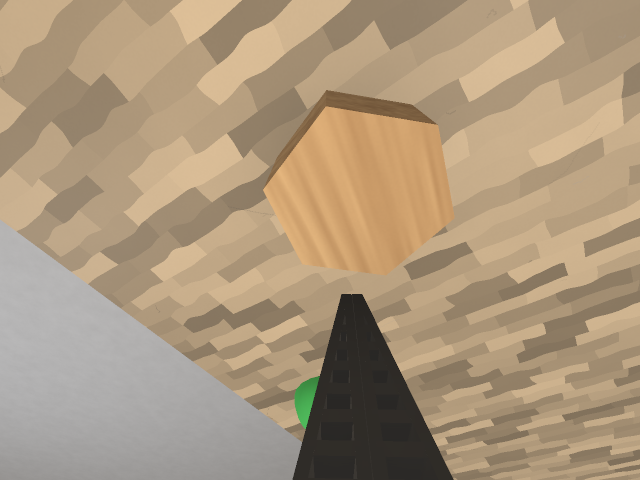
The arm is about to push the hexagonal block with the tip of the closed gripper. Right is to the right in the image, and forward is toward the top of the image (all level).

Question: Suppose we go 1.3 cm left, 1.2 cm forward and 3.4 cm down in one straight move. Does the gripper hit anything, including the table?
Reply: Yes.
